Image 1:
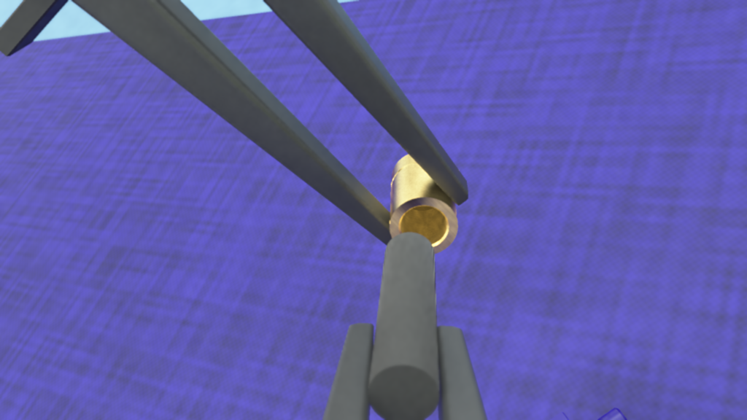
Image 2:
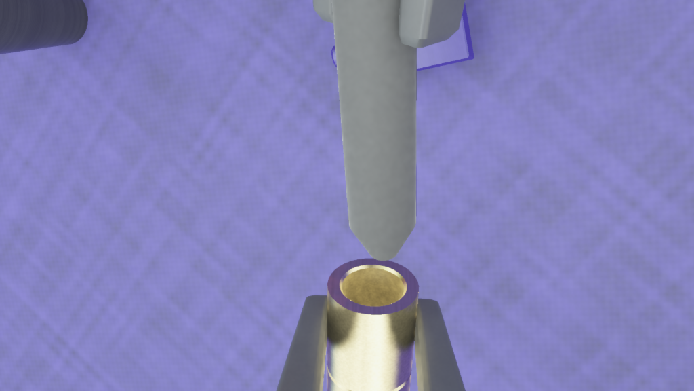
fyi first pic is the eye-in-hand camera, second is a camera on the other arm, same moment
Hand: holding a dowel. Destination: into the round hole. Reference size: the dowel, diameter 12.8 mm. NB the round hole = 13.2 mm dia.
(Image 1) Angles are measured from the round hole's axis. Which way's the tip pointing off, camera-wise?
Away from the camera.
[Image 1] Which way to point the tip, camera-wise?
Toward the camera.
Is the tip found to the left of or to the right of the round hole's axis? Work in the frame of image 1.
left
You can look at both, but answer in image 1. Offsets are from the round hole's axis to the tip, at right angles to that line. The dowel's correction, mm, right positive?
3.8 mm
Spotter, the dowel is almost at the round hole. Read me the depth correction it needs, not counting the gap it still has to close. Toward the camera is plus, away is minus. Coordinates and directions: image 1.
-2.2 mm
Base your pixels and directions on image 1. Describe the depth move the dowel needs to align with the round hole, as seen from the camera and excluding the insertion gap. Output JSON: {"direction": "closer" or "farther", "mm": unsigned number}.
{"direction": "farther", "mm": 2.2}
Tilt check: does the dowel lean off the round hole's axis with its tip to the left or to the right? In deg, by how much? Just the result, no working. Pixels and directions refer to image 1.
right, 1.1 deg
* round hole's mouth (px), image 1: [423, 227]
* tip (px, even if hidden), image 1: [410, 242]
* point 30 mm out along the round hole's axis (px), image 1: [426, 289]
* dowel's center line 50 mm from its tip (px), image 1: [405, 344]
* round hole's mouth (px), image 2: [373, 284]
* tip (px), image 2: [383, 250]
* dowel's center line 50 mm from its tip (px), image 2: [374, 3]
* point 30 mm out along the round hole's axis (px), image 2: [379, 157]
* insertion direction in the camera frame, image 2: [-0.02, 0.87, 0.50]
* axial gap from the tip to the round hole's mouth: 11.6 mm
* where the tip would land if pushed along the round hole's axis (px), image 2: [380, 297]
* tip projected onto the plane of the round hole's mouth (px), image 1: [409, 220]
